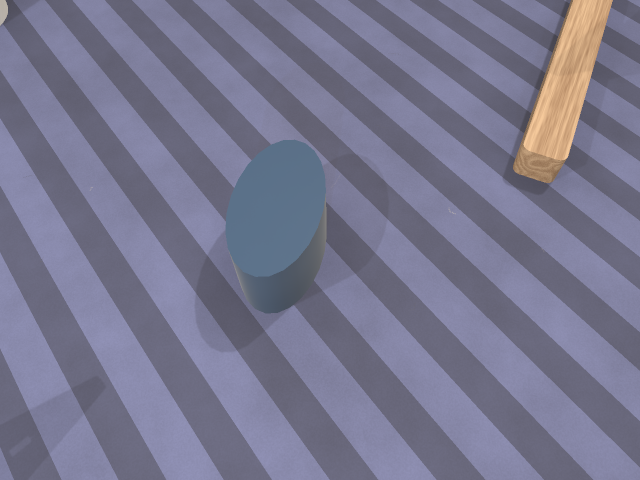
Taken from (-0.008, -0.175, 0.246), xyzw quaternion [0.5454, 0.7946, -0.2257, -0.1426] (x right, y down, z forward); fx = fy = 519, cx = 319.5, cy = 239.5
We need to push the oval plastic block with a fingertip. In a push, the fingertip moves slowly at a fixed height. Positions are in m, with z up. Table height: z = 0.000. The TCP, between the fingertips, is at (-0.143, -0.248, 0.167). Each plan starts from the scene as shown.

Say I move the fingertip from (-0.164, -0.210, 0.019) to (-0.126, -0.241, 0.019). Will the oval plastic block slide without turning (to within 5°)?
No

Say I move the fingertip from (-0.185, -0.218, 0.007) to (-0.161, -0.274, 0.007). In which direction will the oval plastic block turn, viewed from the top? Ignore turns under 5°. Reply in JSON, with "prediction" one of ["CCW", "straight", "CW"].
{"prediction": "CCW"}

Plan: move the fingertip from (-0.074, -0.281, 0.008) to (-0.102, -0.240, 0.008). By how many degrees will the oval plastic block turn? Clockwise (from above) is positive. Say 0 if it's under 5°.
-16

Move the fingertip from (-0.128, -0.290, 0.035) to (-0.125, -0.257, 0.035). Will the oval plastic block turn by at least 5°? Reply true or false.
true

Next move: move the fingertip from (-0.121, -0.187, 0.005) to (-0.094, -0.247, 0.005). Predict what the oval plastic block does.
It slides, and turns clockwise by about 25° (seen from above).

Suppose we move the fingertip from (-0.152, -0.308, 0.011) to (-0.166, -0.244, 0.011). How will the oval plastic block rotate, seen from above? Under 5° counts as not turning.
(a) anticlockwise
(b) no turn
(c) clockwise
c

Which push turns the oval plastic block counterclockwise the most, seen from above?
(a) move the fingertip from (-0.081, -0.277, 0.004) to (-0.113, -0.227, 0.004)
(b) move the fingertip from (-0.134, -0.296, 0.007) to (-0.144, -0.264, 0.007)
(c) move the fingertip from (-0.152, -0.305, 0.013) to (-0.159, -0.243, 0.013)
(a)

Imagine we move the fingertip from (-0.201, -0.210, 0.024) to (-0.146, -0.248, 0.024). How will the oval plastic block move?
It slides, and turns counterclockwise by about 15° (seen from above).
